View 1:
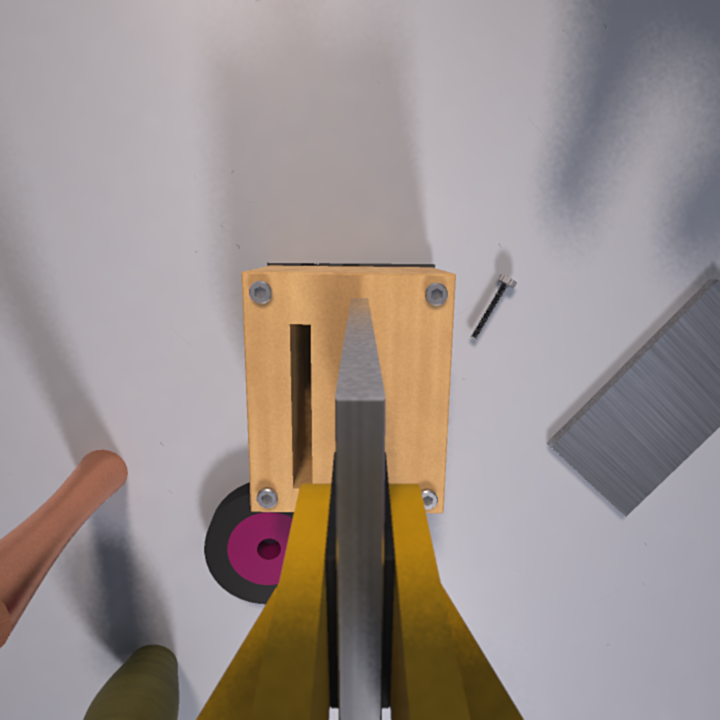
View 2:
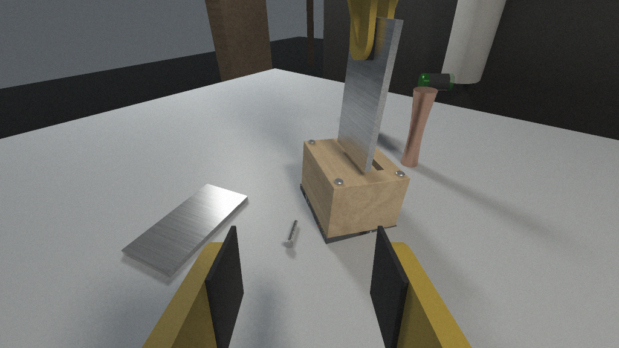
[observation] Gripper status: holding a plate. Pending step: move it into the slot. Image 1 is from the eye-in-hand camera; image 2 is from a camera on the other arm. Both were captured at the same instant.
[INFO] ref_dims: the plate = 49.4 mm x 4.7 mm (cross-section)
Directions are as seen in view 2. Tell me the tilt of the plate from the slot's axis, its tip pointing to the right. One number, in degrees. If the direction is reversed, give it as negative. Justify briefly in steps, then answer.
Tip at (352, 155)
50 mm back along its center line: (363, 89)
If it were straight, that would be at (363, 89)
The difference has a component of 0.0 px to the right
At about 1.51 px/mm, that's 0.0 / 1.51 = 0.0 mm
Its rear end leans asin(0.0 / 50) = 0° that way
=> 0
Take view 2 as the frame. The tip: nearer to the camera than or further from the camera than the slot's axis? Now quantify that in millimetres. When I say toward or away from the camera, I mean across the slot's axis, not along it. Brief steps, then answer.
View 2: tip at (352, 155), slot at (365, 154)
View 1: tip at (359, 386), slot at (301, 409)
Let g be the gap along the axis, d the offset away from view 2's camera, and s the offset to the right in view 2
s ≈ -10.1 mm
In view 2 it looks -2.6 mm out along the axis: 0.89 g + 0.45 d + 0.01 s = -2.6
In view 1 it looks -11.4 mm out along the axis: 0.33 g + 0.92 d - 0.19 s = -11.4
Solving: g = 5.5 mm, d = -16.5 mm
=> 16.5 mm nearer
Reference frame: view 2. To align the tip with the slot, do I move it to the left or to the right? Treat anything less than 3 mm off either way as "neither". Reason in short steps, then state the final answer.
Tip at (352, 155), slot at (365, 154)
Gap along the axis ≈ 5.5 mm
Pushed straight in, it lands at (351, 161)
Its miss has a component of 12.7 px to the left
Scale that way ≈ 1.26 px/mm
Offset = 12.7 / 1.26 = 10.1 mm
=> right
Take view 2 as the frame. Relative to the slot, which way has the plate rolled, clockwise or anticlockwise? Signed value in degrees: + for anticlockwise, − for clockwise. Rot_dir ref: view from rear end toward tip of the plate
1
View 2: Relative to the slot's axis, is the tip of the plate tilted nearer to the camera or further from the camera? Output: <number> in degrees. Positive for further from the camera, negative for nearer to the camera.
0
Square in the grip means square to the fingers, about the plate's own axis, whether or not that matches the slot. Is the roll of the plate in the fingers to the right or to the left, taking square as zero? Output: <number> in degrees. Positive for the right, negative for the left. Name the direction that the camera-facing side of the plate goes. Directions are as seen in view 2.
0
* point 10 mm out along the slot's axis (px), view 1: (297, 420)
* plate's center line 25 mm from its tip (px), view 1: (359, 415)
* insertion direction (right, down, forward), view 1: [0.00, -0.22, 0.98]
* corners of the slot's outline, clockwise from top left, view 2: (349, 141), (355, 140), (384, 169), (377, 170)
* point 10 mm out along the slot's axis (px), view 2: (367, 143)
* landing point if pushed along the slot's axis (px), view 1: (359, 380)
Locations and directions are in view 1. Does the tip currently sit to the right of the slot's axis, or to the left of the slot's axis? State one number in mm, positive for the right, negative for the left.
15.1
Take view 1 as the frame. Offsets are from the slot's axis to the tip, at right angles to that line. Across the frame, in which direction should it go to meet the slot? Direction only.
left
